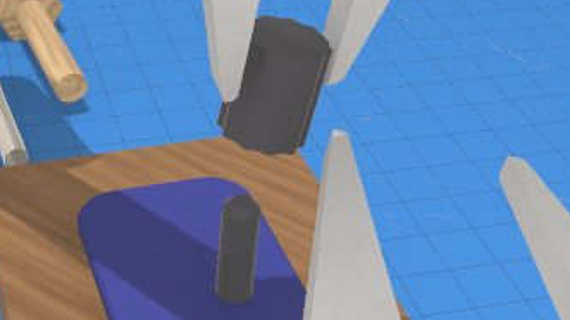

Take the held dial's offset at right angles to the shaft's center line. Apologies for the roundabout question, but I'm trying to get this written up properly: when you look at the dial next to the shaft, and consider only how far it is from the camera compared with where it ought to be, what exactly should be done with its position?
Move it farther from the camera
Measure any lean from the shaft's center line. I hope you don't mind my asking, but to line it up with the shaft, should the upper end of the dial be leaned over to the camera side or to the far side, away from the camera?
Camera side
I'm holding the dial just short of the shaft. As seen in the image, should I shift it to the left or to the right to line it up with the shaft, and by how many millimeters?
To the left, 1.9 mm
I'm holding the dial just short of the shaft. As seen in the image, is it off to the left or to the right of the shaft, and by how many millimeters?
To the right, 1.9 mm
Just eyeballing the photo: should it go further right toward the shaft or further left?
It should go further left.
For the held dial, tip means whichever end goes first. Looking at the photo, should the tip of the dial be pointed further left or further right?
It should be pointed further right.
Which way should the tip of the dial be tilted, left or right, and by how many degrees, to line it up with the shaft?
Right, 8 degrees
